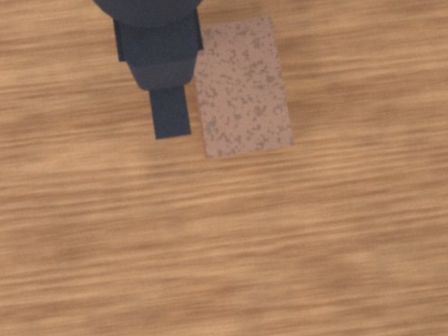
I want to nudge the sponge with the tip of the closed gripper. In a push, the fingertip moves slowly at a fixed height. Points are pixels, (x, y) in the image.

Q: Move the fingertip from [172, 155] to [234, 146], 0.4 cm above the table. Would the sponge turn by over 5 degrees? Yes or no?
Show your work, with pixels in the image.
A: In the image, it goes mostly right.
The center of mass is at [237, 89].
The push's line passes below the center of mass.
Pushing right, below the center of mass, turns it counterclockwise.
Answer: Yes
